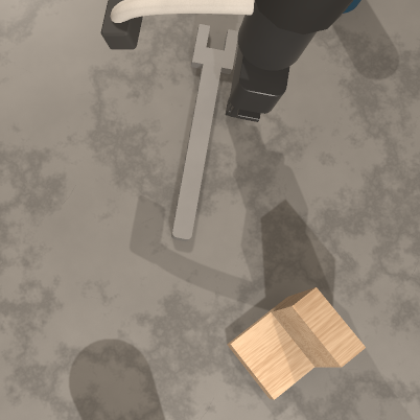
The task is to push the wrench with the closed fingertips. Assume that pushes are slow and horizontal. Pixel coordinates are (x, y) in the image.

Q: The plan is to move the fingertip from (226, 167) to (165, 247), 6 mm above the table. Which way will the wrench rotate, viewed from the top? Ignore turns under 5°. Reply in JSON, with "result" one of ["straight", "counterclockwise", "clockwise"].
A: {"result": "clockwise"}
